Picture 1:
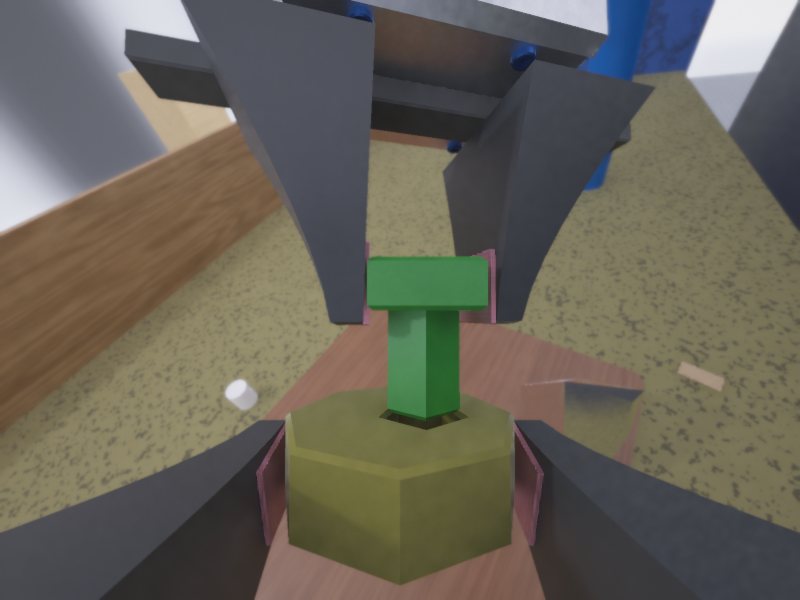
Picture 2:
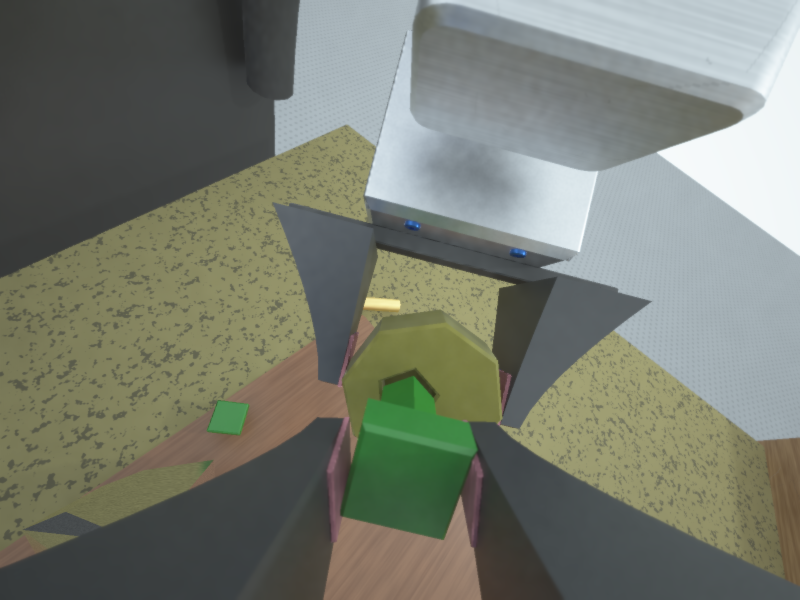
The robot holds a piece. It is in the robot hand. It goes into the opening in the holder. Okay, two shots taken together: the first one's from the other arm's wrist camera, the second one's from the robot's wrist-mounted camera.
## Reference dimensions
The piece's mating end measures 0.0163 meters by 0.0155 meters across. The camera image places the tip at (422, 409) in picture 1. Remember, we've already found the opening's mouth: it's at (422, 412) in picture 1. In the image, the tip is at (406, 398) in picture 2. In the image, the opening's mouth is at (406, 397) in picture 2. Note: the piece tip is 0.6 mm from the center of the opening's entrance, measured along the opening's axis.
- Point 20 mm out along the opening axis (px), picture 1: (422, 326)
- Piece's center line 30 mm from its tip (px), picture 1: (422, 282)
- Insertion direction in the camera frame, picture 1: [0.00, 1.00, -0.04]
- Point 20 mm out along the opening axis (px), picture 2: (406, 439)
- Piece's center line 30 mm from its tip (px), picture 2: (405, 472)
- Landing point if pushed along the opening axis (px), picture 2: (406, 397)
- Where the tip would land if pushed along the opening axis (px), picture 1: (422, 412)
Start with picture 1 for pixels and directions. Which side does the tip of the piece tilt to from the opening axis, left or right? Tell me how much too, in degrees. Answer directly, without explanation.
0°
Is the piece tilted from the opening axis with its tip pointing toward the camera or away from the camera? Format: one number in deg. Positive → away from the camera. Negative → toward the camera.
0
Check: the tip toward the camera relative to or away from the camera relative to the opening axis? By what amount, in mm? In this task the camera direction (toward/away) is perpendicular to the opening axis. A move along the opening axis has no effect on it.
0.0 mm
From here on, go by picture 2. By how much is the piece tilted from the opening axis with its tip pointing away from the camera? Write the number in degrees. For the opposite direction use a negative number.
0
